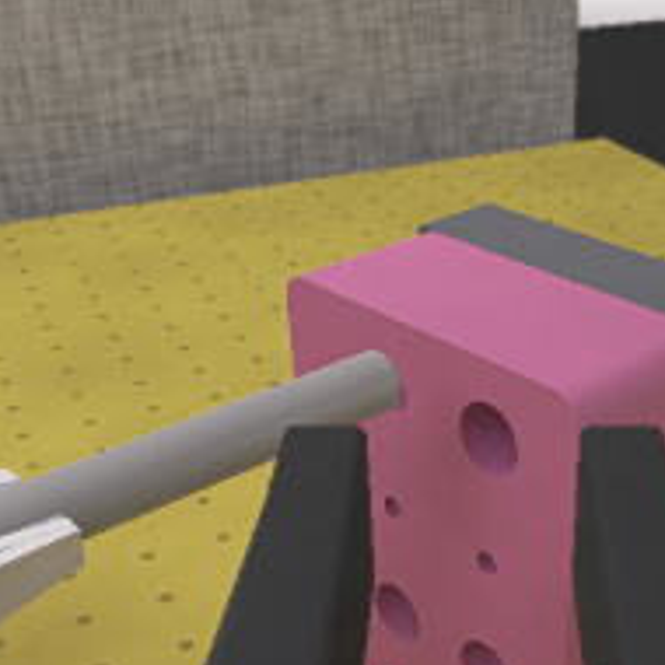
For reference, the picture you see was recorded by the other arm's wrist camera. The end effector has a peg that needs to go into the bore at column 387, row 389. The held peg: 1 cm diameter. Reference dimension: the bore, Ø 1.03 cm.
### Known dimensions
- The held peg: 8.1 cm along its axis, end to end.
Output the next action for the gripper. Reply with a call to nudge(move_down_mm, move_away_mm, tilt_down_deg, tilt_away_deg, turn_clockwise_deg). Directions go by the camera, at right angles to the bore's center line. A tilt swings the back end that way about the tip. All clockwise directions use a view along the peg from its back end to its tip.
nudge(1.9, 28.8, 1, 0, 0)
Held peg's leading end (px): (386, 378)
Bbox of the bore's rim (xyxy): [369, 363, 405, 415]
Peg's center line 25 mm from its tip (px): (256, 430)
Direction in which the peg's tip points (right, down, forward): [0.72, -0.38, 0.58]
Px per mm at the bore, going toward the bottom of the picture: 5.3
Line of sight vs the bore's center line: 55.1°
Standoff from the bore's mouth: 19.2 mm
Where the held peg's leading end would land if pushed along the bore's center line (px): (472, 341)
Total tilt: 0.8°
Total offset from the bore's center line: 28.9 mm
